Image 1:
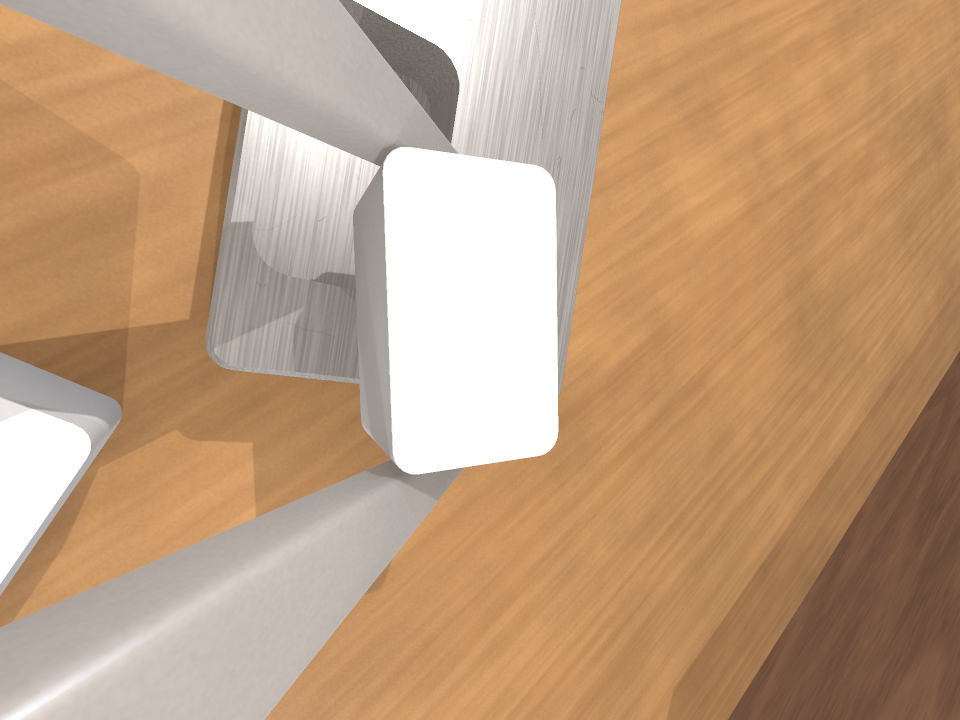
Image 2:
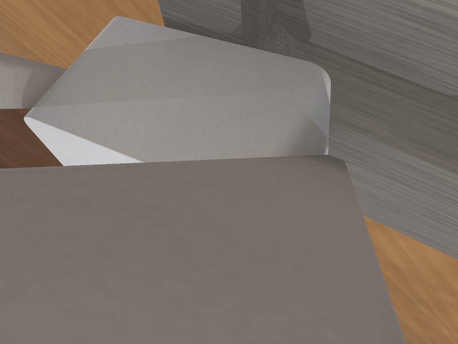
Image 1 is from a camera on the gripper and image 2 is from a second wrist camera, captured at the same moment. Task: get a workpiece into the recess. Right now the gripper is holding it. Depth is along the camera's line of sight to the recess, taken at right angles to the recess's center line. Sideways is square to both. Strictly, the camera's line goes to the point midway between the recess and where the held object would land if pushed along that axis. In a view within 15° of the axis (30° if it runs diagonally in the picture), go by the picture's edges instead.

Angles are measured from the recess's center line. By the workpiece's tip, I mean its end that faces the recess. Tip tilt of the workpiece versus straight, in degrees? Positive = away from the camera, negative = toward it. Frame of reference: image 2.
+7°
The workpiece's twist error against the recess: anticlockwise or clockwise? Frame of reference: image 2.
The twist error is anticlockwise.
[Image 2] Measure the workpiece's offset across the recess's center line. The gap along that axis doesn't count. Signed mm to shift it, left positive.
-30.6 mm
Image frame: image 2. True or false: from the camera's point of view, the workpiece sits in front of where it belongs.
False
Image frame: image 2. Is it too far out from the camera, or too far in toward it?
Too far out from the camera, 24.9 mm.
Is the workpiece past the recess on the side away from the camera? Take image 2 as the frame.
Yes
